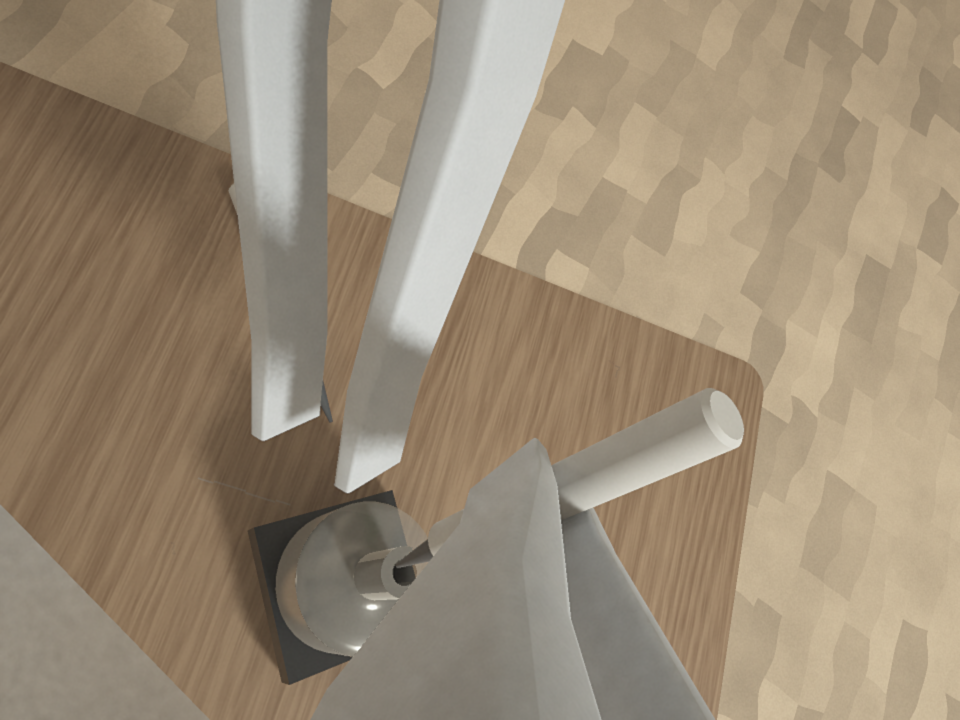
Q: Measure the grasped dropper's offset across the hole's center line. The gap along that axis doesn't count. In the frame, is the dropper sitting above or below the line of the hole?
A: Above
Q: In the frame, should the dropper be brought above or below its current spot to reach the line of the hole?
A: Below
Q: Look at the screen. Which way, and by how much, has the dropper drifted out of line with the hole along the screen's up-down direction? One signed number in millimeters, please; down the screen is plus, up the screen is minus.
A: -2.0 mm
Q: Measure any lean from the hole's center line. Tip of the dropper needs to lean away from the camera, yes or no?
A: Yes
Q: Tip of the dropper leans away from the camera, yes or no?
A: No
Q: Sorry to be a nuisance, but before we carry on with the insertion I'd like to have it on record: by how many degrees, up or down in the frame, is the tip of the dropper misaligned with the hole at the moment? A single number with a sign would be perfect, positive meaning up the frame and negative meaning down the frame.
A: -9°
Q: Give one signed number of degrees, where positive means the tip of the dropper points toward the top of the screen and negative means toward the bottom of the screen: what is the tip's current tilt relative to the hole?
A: -9
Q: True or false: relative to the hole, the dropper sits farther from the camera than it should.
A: False
